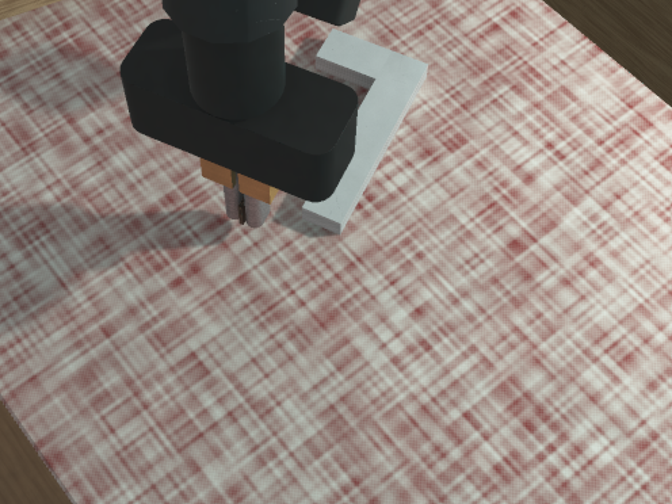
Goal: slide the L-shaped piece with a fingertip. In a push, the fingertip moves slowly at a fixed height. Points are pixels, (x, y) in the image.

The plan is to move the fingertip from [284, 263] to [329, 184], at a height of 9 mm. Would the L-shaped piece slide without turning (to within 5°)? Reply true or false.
true
